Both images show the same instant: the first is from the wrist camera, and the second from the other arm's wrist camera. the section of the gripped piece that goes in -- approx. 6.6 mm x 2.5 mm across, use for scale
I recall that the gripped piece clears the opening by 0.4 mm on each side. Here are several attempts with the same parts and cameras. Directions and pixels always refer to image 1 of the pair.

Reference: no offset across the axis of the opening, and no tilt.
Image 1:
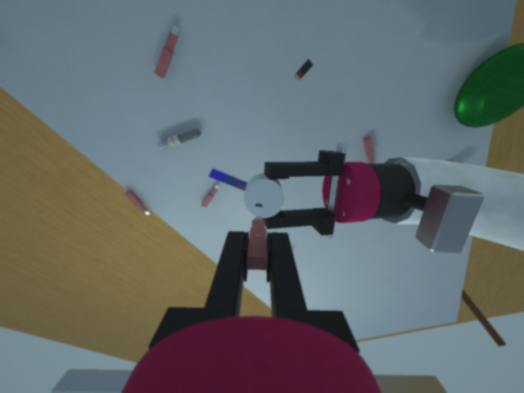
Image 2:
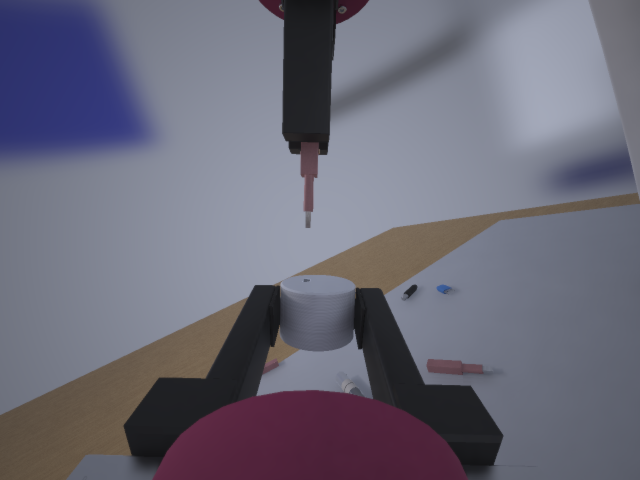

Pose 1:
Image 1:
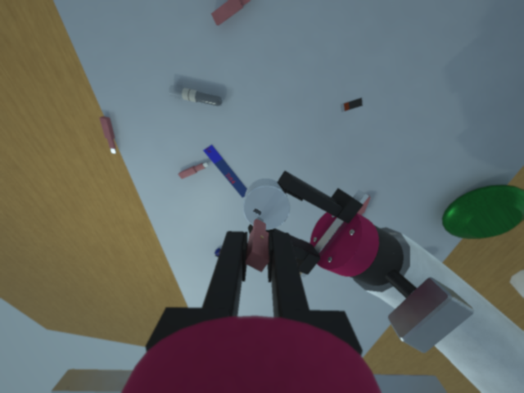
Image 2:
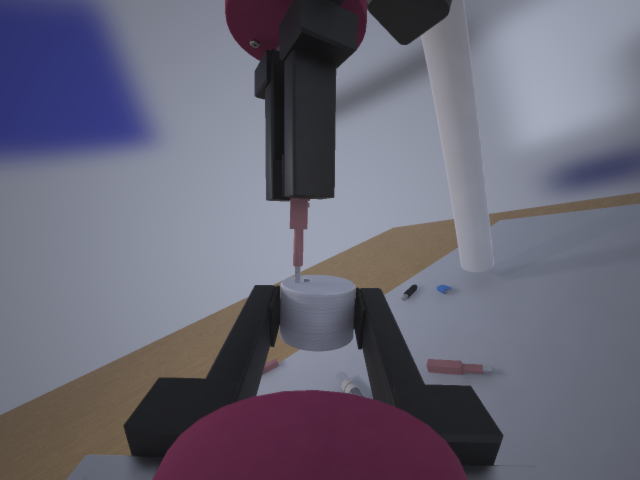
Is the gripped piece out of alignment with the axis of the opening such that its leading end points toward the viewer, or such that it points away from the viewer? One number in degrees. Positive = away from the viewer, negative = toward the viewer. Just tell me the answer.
1.3
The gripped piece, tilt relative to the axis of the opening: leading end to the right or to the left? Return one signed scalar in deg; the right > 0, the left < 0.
2.2
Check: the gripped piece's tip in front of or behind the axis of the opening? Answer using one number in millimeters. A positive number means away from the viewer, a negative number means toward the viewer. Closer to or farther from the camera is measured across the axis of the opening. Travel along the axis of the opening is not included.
6.5
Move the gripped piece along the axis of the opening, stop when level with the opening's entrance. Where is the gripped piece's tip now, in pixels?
[260, 219]
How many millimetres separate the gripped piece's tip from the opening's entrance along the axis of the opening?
0.3 mm

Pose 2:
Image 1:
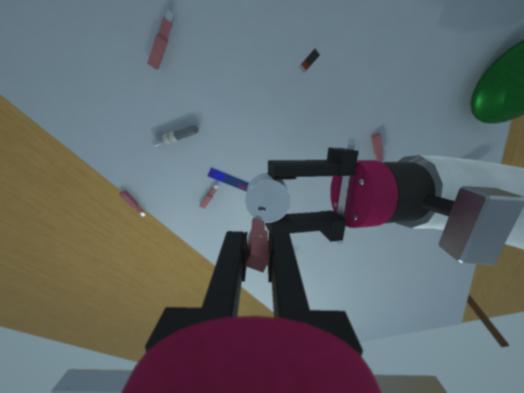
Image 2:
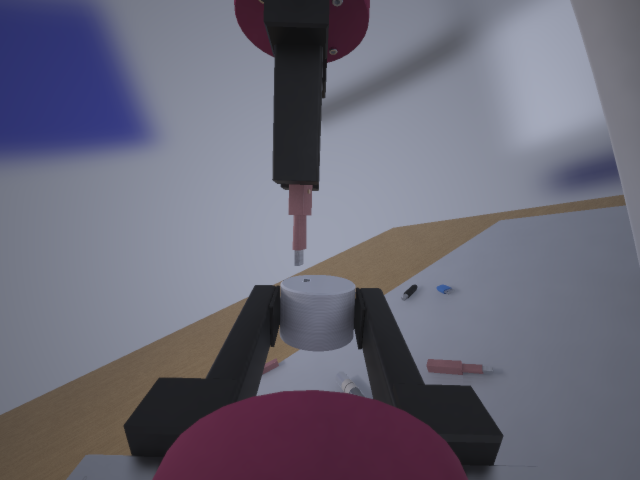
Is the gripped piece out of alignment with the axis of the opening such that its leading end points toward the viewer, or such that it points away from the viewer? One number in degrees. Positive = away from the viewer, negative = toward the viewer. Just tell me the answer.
0.0
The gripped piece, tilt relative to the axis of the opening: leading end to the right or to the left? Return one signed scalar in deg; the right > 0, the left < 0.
0.0
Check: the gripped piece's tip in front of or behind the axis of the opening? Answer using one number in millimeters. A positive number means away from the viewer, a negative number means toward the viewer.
4.4
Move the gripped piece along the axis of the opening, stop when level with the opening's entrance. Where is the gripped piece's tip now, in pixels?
[258, 213]
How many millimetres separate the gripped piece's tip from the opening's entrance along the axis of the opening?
7.6 mm
